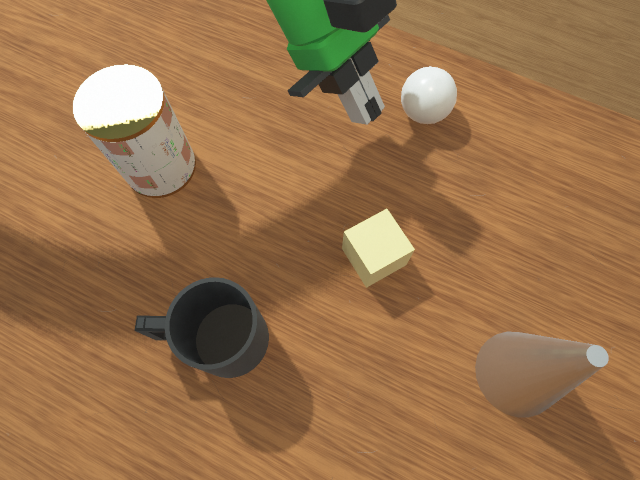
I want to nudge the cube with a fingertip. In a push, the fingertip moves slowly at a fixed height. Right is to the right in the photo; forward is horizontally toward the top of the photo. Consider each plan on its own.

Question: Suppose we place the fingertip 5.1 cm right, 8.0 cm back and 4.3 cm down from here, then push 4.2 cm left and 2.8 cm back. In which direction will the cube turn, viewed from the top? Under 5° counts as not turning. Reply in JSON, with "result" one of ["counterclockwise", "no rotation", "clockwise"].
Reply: {"result": "counterclockwise"}

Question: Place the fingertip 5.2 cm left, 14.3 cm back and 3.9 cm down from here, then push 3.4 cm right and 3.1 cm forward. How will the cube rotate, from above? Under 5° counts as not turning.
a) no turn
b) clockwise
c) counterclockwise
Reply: b

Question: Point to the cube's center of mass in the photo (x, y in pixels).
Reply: [376, 249]
